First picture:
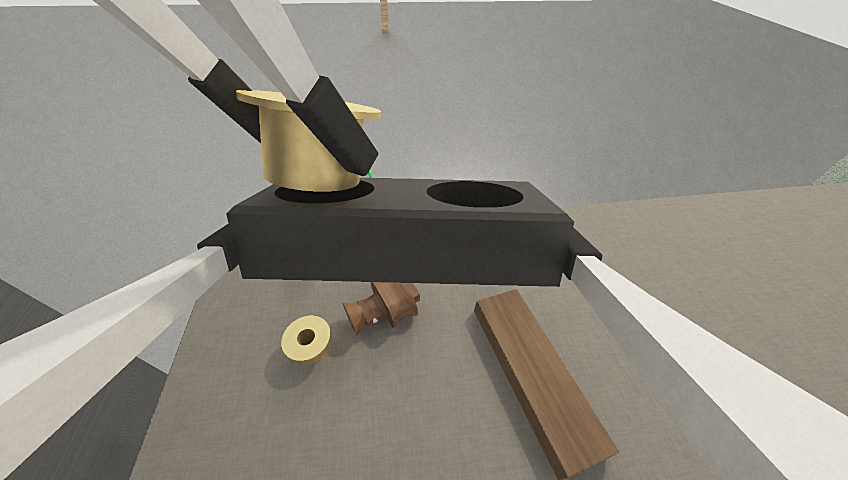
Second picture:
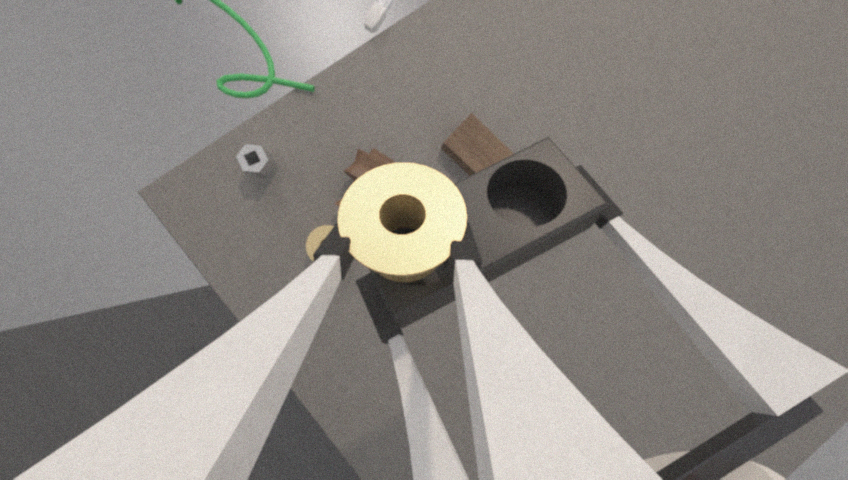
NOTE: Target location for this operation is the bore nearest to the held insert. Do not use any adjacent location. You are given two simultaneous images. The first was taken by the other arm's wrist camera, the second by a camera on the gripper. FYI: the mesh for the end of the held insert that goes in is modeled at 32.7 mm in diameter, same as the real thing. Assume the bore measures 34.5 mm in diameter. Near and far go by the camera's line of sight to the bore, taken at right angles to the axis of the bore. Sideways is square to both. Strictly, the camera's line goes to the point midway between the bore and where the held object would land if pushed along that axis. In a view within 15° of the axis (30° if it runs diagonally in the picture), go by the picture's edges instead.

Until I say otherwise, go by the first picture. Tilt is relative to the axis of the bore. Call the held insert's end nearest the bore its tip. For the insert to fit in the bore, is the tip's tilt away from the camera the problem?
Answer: Yes
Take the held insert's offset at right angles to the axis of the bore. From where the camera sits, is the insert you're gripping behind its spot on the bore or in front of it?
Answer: Behind
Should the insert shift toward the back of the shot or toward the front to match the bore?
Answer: Toward the front
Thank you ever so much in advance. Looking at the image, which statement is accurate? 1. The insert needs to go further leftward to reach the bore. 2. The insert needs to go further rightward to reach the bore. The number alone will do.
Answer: 2
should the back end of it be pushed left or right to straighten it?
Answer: left
